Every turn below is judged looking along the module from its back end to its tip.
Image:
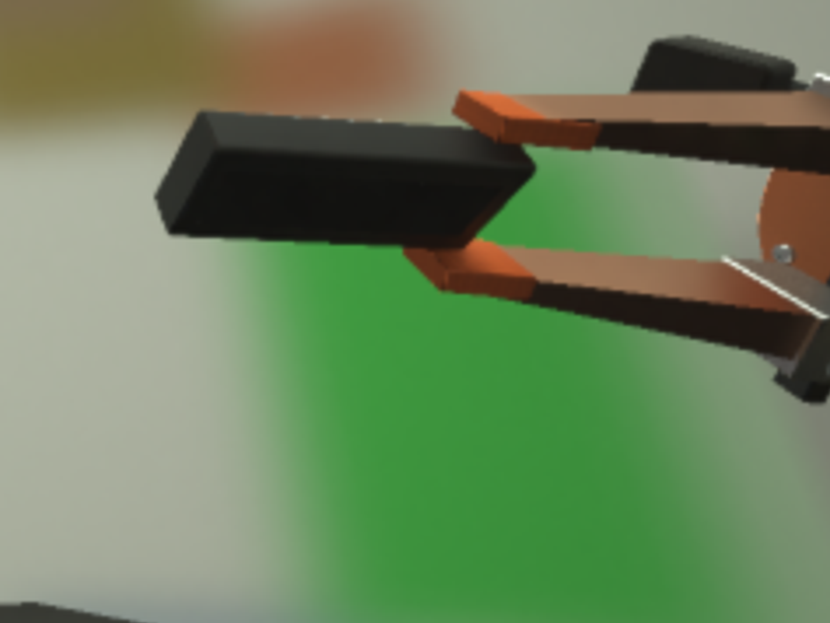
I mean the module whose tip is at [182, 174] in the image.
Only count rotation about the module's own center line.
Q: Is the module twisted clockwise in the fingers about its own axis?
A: No
